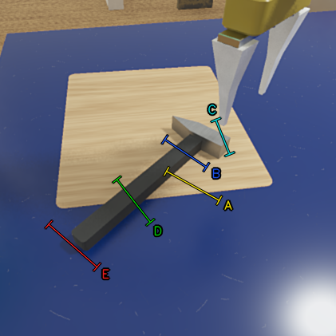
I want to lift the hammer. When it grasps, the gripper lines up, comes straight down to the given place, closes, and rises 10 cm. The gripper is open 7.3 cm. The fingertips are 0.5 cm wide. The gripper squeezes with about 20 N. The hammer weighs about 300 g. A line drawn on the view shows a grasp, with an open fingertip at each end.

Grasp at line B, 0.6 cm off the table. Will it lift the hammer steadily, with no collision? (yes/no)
yes
